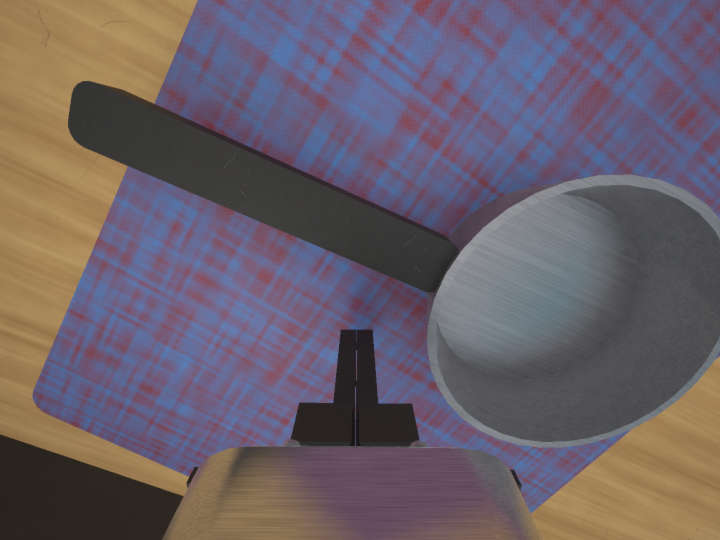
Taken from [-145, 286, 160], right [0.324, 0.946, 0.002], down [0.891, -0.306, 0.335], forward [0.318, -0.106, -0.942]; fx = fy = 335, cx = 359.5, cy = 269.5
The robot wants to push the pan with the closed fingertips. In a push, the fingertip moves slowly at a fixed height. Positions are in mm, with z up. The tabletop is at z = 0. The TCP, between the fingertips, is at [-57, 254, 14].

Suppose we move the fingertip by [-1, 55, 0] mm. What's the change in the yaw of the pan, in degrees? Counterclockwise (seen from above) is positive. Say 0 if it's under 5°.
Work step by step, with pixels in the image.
The push goes from [356, 346] to [462, 314].
In the image, it goes mostly right.
The center of mass is at [522, 294].
The push's line passes through the center of mass.
Pushing right, through the center of mass, slides it with almost no turn.
Answer: 0
